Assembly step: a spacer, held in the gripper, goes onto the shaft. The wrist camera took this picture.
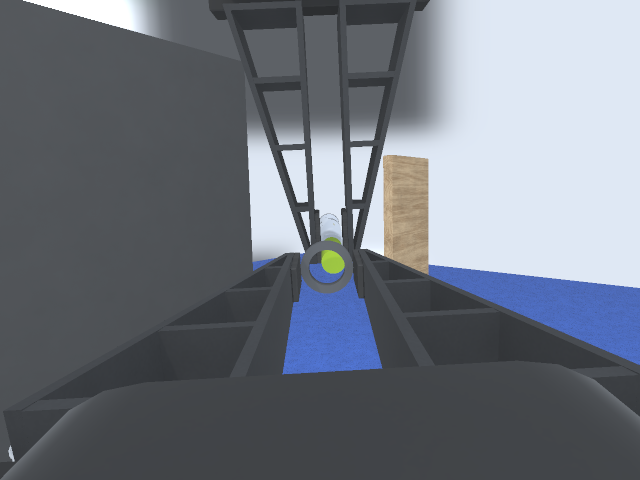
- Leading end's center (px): (327, 265)
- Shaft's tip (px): (333, 262)
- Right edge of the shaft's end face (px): (345, 261)
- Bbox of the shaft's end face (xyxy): [321, 250, 345, 273]
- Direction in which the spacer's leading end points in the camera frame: [0.00, -0.14, 0.99]
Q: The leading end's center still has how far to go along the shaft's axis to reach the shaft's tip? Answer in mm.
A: Hard to tell when looking along the axis: roughly 0 to 15 mm. A side view would help.
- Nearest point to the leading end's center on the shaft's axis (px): (334, 267)
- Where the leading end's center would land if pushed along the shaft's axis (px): (326, 260)
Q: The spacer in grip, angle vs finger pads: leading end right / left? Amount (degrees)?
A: 1° right
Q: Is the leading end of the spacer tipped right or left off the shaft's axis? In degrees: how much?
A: 1° right
